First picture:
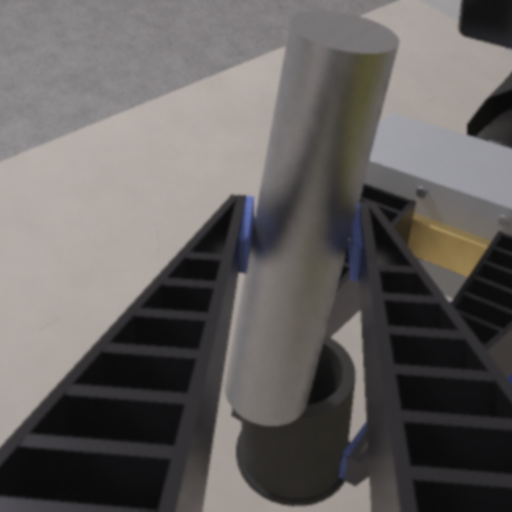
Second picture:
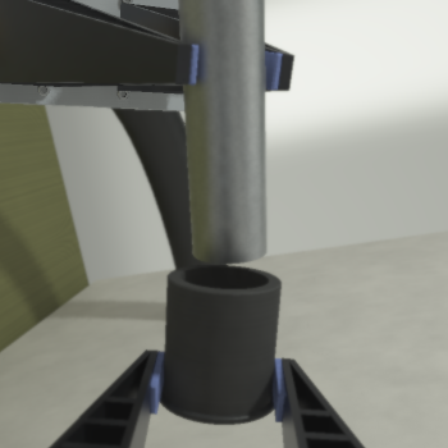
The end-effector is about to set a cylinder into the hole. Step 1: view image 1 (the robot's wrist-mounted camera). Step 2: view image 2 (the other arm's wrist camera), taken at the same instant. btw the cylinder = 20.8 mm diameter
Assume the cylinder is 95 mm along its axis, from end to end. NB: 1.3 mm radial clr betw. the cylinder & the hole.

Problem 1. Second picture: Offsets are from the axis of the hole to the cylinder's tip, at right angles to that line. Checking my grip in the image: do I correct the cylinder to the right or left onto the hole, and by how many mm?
Left, 1 mm
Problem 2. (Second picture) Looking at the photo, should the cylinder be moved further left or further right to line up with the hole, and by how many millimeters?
Further left, 1 mm
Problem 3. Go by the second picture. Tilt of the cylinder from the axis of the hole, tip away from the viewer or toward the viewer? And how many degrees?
6° away
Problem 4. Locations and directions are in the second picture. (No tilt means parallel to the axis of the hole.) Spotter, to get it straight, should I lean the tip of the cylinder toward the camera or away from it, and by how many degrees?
Toward the camera, 6°
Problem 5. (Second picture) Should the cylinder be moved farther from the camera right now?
No
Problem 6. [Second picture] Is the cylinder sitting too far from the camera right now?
Yes
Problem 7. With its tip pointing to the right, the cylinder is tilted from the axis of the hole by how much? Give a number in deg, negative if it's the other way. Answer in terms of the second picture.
+5
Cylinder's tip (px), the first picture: x=266, y=391
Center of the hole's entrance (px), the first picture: x=298, y=368
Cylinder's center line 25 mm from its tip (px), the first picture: x=282, y=314
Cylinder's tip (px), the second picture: x=229, y=251
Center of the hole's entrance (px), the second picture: x=224, y=277
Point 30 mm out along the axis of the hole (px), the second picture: x=231, y=159
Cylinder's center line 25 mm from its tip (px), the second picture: x=226, y=161
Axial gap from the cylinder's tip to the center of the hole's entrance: 4 mm
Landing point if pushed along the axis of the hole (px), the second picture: x=229, y=265
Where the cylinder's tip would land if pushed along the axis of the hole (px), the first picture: x=265, y=402
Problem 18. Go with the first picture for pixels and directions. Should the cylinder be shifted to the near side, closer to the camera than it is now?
No
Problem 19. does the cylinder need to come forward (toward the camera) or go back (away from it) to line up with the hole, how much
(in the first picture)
back, 11 mm
